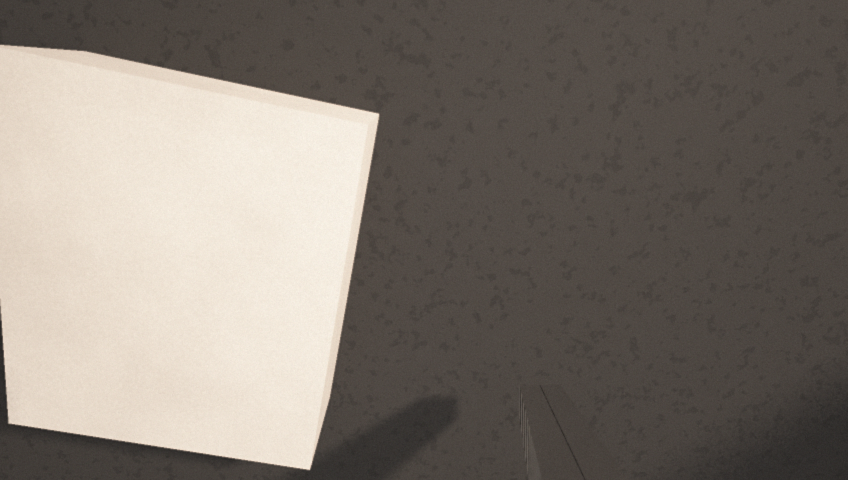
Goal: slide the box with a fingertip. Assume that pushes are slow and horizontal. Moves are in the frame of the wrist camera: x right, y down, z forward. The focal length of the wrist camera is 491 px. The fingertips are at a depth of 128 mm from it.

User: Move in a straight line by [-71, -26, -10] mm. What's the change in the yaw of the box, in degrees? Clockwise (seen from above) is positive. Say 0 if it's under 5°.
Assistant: 0
